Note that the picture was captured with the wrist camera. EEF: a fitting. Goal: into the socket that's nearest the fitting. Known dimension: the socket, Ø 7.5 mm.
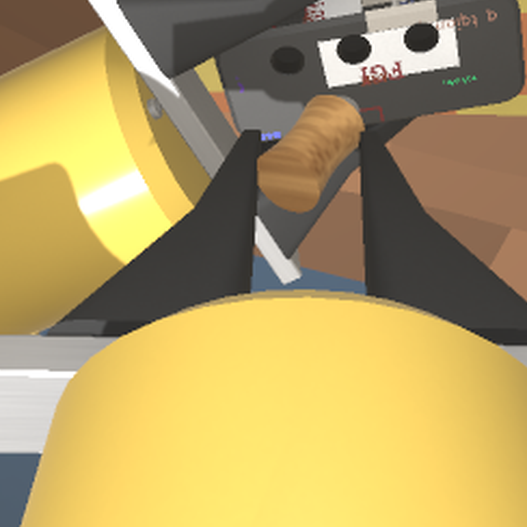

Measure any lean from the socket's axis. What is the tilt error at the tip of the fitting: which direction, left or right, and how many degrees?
Right, 27°

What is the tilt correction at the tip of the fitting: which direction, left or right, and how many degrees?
Left, 27°

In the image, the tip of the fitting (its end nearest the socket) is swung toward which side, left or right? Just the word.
right

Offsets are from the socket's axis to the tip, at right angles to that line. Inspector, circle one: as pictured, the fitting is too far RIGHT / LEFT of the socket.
Left

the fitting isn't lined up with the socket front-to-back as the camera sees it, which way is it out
back, away from the camera
